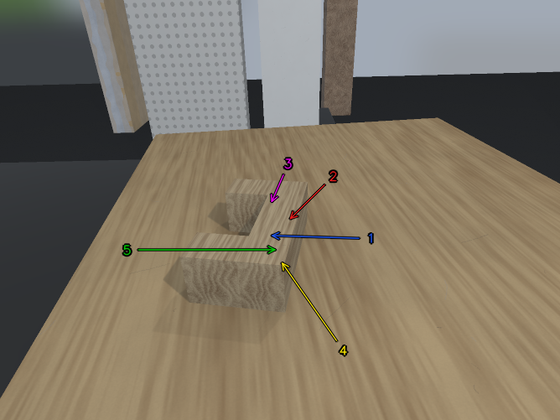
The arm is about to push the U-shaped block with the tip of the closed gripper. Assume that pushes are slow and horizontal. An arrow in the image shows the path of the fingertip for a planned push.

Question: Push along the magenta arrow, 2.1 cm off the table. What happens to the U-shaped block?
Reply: It slides along with almost no turn.

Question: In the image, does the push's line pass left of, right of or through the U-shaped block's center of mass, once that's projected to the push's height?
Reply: Through it

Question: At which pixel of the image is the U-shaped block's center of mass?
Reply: (263, 235)

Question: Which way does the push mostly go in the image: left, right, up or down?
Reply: down
